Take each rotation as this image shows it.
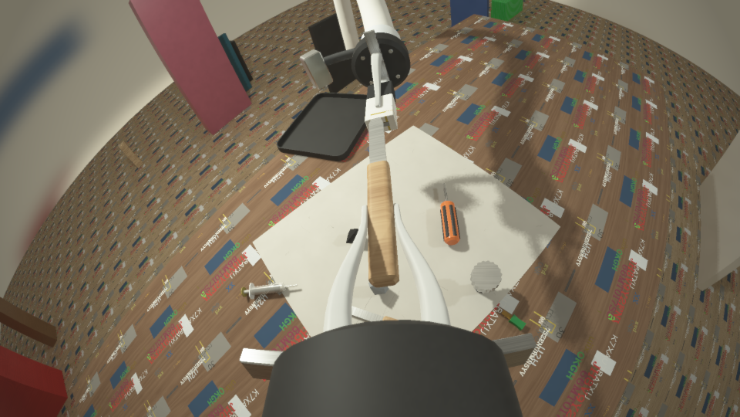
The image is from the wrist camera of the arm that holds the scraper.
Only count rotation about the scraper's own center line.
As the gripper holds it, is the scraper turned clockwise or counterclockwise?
counterclockwise
